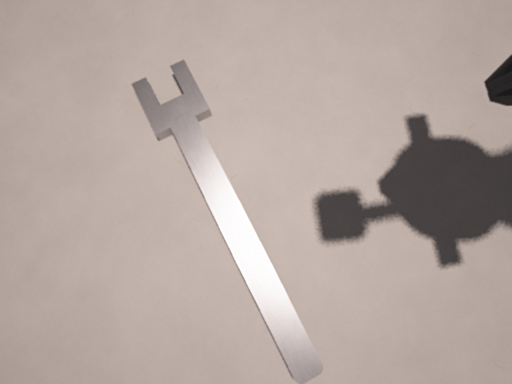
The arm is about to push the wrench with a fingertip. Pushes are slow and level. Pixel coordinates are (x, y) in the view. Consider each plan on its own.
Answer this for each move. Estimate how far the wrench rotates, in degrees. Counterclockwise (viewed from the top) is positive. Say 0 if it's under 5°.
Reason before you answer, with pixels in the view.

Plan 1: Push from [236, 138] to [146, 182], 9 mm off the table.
Center of mass: [221, 197]
Looking along the push, its line passes 43 mm right of the center of mass.
Pushing on the right turns it counterclockwise.
Answer: 26

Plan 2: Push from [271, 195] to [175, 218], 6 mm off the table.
Center of mass: [221, 197]
Looking along the push, its line passes 8 mm left of the center of mass.
Pushing on the left turns it clockwise.
Answer: -25
